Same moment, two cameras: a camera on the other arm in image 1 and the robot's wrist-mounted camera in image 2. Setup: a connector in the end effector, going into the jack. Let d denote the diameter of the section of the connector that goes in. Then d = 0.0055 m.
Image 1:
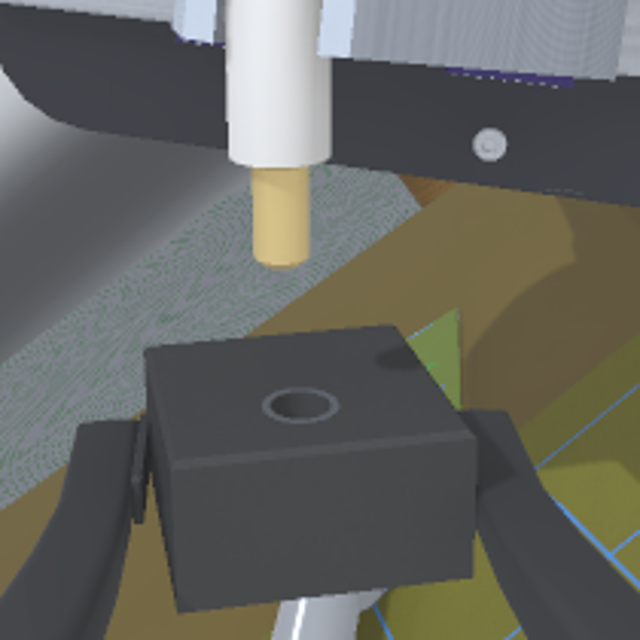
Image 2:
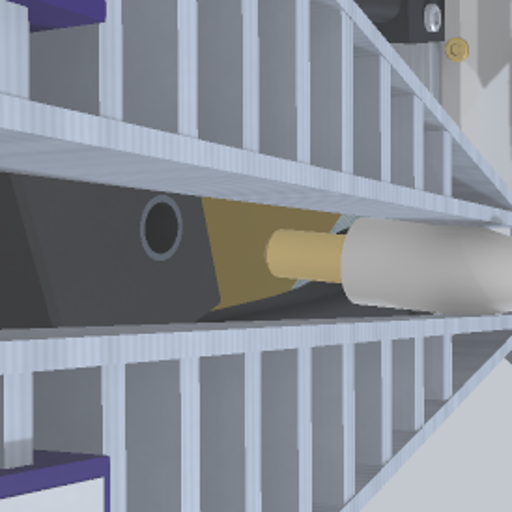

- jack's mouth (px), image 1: (300, 405)
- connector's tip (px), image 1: (282, 263)
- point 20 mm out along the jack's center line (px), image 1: (297, 216)
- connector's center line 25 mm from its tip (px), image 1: (277, 8)
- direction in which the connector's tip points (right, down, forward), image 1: [0.03, 0.96, 0.27]
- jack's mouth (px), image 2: (161, 227)
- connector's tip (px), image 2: (273, 252)
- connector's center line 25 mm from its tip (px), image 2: (478, 271)
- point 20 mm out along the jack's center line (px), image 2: (313, 241)
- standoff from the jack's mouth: 15 mm
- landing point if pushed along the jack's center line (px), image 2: (160, 241)
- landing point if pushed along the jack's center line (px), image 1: (284, 403)
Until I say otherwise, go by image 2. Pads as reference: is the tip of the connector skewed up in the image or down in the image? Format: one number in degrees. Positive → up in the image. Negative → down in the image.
+5
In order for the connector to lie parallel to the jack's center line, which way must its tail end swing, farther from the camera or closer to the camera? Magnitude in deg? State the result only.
0 degrees
